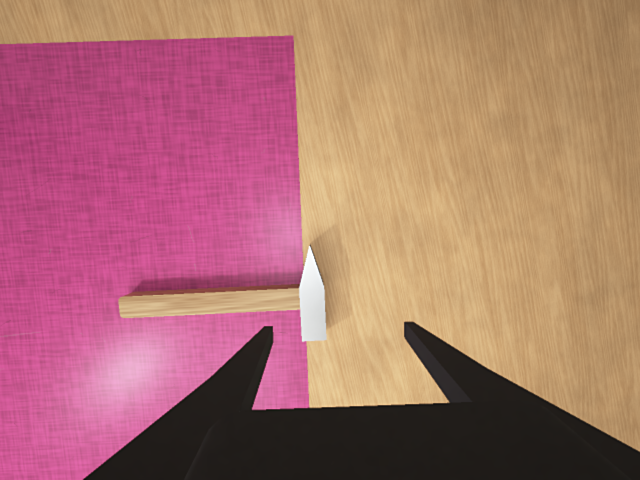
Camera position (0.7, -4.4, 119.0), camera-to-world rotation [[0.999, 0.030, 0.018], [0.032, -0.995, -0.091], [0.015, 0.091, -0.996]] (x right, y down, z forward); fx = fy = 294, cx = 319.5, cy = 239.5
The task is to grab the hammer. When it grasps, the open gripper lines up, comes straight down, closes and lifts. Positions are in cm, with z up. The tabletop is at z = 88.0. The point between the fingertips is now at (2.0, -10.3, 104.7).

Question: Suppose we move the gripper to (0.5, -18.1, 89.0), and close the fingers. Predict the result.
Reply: The fingers miss it, and close on air.

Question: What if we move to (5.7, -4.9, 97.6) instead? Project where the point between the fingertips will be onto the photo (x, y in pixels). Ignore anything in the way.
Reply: (384, 221)

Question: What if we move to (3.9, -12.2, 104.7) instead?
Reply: (374, 367)
